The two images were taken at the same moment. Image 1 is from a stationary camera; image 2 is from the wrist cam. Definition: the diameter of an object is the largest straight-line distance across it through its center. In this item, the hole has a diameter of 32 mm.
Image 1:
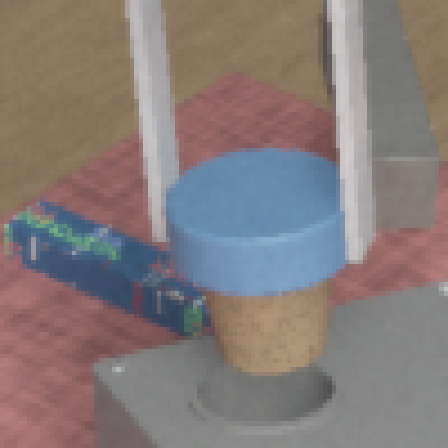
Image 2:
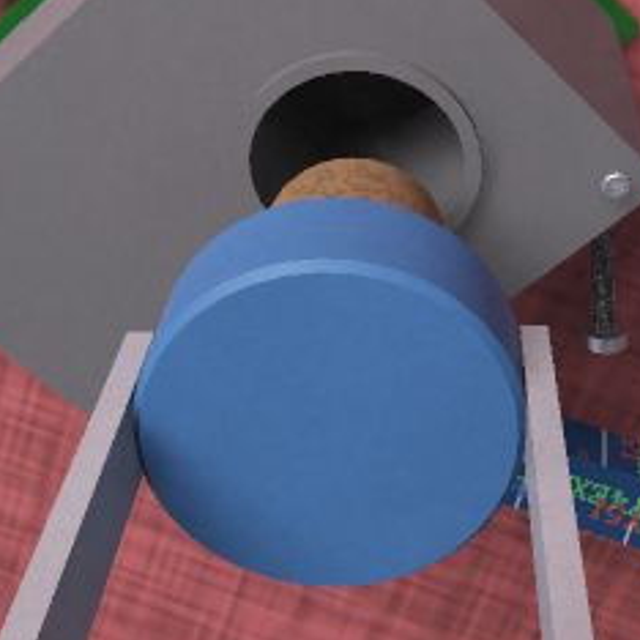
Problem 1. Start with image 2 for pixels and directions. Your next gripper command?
Swing the gripped workpiece's rear end 5 degrees farther from the camera, pivoting on its leading end. Shift the gripped workpiece 0.0012 m left and 0.0063 m closer to the camera. Then push it straight in.
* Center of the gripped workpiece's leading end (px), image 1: (272, 343)
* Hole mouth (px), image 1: (265, 389)
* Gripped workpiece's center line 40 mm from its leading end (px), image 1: (259, 196)
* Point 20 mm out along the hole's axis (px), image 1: (263, 314)
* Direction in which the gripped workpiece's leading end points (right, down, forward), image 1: [0.03, 0.85, 0.52]
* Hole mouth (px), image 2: (357, 166)
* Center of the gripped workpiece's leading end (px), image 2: (355, 239)
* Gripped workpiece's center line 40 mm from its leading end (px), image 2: (330, 431)
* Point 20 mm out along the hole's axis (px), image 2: (344, 249)
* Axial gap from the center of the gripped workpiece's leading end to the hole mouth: 0.0090 m
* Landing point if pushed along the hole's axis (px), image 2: (360, 203)
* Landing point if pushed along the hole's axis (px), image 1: (273, 377)
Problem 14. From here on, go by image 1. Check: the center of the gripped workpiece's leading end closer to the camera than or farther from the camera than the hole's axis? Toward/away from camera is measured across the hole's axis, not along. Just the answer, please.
Farther
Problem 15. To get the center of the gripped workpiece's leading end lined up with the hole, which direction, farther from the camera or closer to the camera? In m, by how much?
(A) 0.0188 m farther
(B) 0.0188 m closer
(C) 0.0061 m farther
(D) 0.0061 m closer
D
